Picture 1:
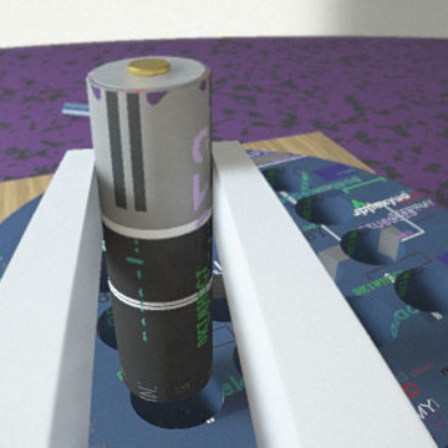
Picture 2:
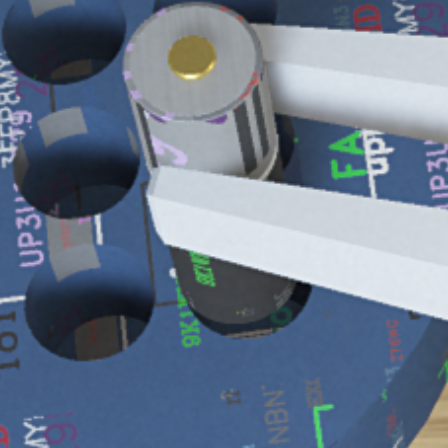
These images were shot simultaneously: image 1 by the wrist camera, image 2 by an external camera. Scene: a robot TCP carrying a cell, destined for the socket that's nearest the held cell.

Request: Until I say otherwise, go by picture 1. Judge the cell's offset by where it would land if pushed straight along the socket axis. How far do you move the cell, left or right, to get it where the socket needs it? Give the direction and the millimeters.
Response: 2.1 mm right

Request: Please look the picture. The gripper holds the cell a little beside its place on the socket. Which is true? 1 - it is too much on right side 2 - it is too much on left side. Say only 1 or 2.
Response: 2
